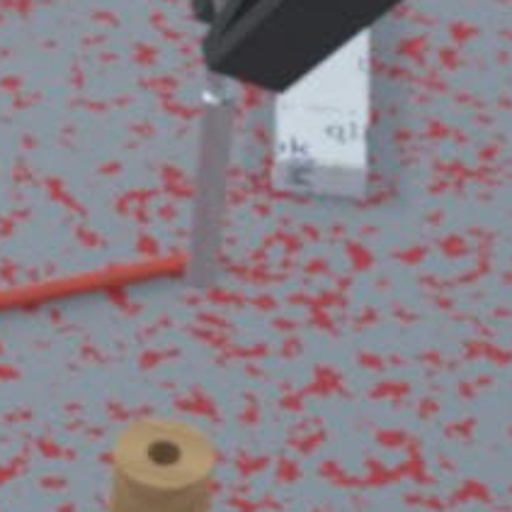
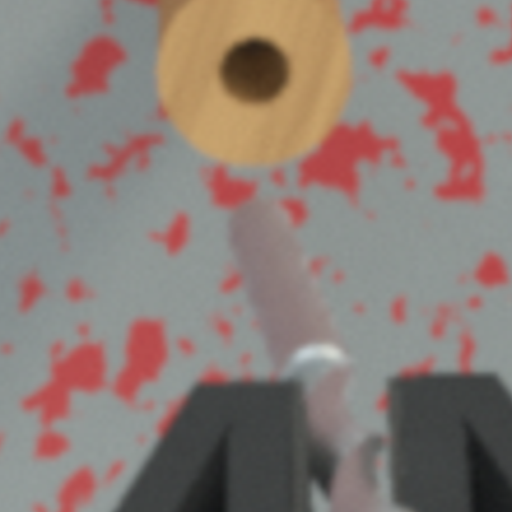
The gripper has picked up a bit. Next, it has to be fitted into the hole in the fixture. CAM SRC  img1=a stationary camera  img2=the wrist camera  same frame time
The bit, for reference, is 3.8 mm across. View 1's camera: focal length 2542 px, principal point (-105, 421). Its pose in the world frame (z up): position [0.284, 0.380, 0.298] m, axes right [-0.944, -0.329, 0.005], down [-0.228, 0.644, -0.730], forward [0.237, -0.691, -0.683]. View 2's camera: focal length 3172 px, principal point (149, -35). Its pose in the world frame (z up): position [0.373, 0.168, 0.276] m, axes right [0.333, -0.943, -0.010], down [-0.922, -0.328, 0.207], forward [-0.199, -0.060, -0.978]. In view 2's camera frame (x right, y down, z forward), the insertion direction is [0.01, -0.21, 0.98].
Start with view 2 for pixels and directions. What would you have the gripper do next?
Swing the bit's back end 5 degrees left, pivoting on its leading end. Move the bit 2.2 mm up in the image. Then slide it straight in.
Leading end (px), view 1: (200, 283)
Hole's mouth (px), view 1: (164, 452)
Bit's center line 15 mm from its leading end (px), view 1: (211, 177)
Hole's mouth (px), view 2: (254, 72)
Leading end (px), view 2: (257, 228)
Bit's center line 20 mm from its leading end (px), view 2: (302, 342)
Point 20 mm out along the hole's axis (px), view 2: (262, 152)
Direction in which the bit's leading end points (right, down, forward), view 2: [-0.08, -0.21, 0.97]
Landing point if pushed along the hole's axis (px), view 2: (247, 104)
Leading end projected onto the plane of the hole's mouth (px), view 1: (181, 454)
